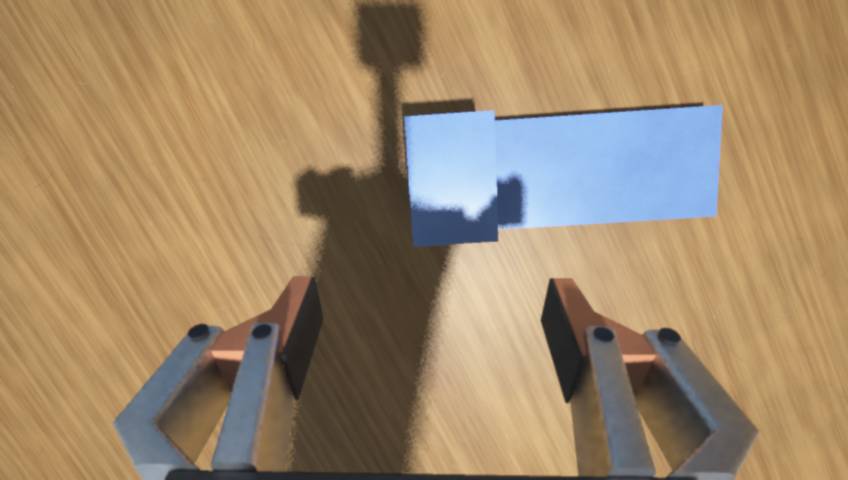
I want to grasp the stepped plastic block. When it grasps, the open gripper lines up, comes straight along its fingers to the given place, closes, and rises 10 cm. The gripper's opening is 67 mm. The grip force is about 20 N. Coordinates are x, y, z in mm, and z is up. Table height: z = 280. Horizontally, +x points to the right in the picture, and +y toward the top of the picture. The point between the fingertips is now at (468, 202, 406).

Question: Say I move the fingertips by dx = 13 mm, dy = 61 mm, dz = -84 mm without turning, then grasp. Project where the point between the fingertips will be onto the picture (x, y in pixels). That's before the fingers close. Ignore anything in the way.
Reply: (460, 122)

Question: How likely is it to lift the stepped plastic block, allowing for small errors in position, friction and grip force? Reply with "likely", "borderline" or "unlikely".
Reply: likely
